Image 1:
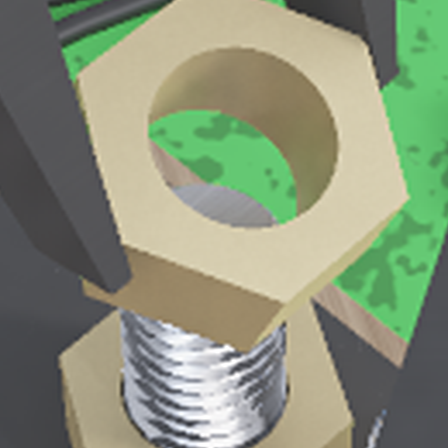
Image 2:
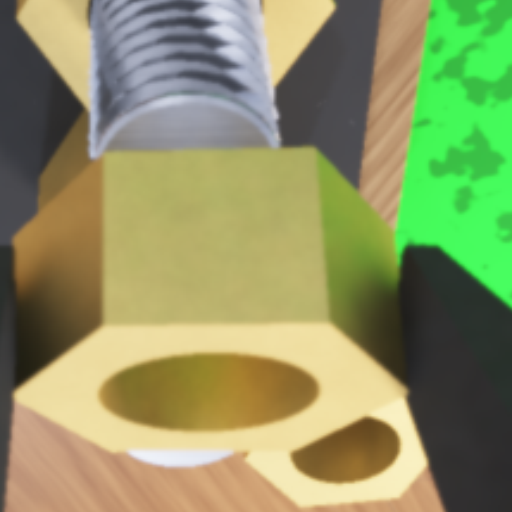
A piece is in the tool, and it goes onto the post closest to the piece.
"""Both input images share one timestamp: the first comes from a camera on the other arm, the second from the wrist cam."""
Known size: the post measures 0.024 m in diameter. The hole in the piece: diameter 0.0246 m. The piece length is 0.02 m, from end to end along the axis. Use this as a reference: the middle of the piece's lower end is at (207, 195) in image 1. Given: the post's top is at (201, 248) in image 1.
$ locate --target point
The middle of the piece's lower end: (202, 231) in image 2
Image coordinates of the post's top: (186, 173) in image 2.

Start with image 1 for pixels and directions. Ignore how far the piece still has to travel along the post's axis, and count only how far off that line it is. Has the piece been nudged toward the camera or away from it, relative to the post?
Away from it

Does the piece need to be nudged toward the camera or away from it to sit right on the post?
Toward it

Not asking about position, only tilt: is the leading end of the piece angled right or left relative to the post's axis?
Left

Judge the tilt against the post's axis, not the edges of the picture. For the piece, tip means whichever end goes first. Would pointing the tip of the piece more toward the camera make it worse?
No

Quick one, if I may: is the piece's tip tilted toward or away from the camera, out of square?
Away
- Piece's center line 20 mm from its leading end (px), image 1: (243, 137)
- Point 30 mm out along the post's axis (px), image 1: (198, 109)
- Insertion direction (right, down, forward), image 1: [0.00, 0.61, 0.79]
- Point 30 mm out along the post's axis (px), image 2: (199, 353)
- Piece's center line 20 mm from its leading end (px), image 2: (208, 391)
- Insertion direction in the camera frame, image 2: [0.03, -0.69, 0.72]
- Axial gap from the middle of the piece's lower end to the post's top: 10.6 mm
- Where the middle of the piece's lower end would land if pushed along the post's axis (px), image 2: (197, 173)
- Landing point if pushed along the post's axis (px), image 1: (208, 242)

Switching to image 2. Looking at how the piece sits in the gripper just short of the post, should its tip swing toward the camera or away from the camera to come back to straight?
Its tip should swing 20° away from the camera.

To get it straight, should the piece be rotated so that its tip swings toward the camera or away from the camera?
Away from the camera
